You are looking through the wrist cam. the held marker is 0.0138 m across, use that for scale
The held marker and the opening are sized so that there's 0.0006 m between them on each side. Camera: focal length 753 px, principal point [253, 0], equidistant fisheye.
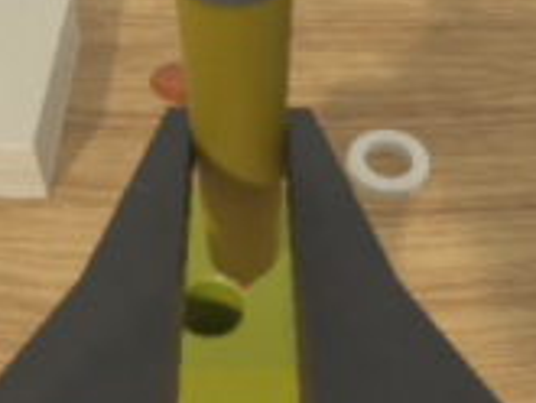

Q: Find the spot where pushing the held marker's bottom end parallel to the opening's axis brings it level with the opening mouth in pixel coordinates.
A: [244, 302]

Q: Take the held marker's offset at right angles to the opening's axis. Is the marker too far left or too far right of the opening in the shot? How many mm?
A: Right, 7.7 mm

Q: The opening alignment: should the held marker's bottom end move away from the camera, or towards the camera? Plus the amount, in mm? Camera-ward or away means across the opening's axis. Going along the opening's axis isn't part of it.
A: 0.6 mm towards

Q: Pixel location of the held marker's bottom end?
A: [244, 287]

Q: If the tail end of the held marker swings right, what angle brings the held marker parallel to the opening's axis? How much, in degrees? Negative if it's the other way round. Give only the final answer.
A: 1

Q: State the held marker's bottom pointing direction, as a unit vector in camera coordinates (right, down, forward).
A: [0.00, 0.68, 0.74]

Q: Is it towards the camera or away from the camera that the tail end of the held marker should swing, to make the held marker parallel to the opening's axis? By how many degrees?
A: 11 degrees away

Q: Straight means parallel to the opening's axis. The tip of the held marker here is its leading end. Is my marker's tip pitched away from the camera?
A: Yes.

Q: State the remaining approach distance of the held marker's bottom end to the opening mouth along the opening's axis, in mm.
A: 6.5 mm

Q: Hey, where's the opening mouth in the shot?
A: [210, 305]

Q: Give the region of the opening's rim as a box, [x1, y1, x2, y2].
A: [177, 278, 243, 334]

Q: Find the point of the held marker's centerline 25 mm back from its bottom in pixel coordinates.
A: [243, 241]
